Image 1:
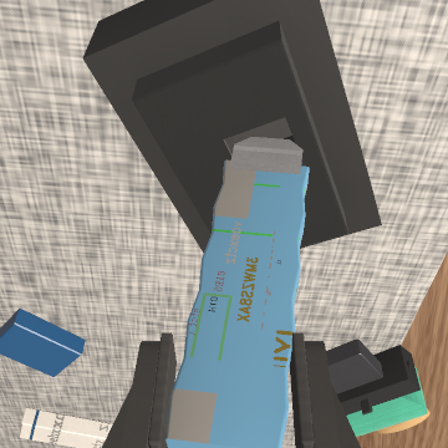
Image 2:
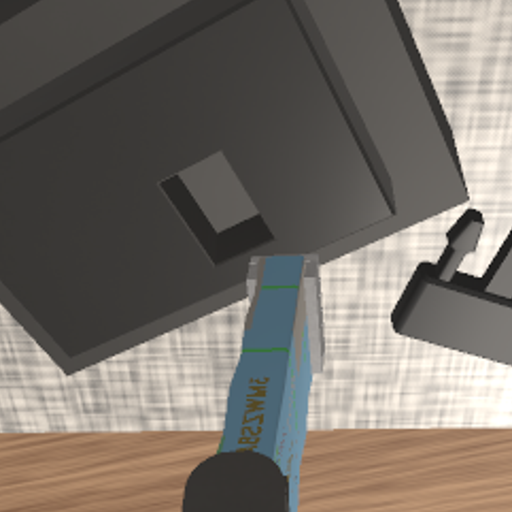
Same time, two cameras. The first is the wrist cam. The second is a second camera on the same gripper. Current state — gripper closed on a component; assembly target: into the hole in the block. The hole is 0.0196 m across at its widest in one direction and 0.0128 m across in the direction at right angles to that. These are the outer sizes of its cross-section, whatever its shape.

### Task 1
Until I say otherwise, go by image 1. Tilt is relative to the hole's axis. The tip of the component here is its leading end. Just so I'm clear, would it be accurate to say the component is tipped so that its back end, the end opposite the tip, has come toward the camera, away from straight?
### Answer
No
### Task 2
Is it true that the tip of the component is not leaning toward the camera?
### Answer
No
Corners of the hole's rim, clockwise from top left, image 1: [224, 140], [285, 118], [298, 152], [240, 172]
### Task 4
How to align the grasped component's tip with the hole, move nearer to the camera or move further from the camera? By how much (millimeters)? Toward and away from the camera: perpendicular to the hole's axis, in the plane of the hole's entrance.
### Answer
Further, 13 mm
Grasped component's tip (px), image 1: [270, 147]
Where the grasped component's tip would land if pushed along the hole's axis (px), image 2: [291, 211]
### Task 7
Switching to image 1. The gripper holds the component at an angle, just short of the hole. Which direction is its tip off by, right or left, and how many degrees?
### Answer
Right, 8 degrees
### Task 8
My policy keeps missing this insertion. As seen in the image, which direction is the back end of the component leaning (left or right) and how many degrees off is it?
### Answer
Left, 8 degrees
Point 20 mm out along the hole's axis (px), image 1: [263, 185]
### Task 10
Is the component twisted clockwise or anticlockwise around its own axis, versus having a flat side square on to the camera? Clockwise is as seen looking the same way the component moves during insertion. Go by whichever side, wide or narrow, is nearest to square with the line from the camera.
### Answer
Anticlockwise
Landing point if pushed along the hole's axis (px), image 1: [267, 106]
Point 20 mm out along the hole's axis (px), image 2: [213, 279]
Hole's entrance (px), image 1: [262, 146]
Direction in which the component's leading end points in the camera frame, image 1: [0.13, -0.79, 0.60]
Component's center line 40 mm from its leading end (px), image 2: [267, 433]
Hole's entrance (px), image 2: [217, 212]
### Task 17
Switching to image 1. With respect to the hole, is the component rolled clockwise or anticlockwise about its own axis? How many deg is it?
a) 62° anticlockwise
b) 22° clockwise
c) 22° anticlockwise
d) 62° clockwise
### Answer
b
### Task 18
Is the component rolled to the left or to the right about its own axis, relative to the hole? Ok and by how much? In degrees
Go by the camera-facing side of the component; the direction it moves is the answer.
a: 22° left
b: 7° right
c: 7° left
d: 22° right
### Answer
d
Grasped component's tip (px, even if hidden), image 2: [293, 283]
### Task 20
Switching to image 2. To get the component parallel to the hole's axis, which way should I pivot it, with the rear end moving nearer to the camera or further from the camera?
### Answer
Further
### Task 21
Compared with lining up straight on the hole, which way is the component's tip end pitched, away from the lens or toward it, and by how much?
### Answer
Away from the lens, 7°
